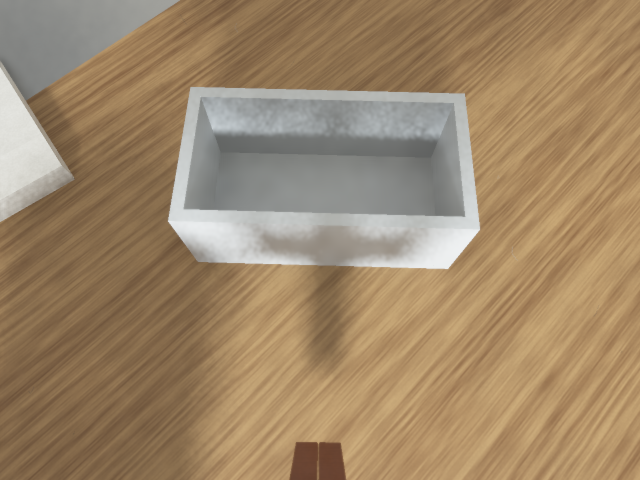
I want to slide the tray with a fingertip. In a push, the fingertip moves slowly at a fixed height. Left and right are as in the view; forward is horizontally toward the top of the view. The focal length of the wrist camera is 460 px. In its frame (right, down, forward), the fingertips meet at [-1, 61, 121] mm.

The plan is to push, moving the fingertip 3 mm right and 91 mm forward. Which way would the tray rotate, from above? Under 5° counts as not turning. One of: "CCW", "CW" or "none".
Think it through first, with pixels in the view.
The push goes from [317, 472] to [326, 171].
In the view, it goes mostly up.
The center of mass is at [324, 186]. Projected to the push's height, it's at [325, 170].
The push's line passes through the center of mass.
Pushing up, through the center of mass, slides it with almost no turn.
Answer: none

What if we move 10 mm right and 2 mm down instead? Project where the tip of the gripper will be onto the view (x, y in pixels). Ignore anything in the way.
[355, 471]
